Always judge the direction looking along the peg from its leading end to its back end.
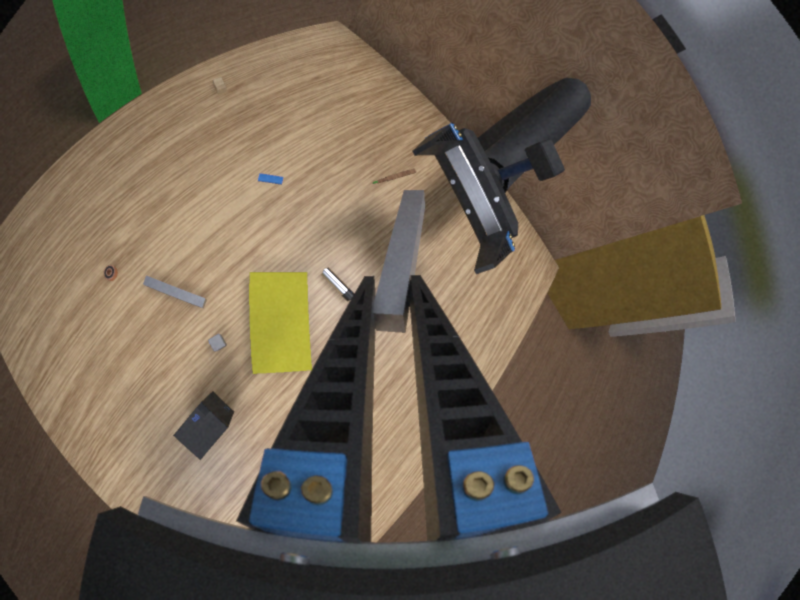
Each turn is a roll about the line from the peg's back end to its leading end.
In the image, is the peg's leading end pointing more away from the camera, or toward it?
Away
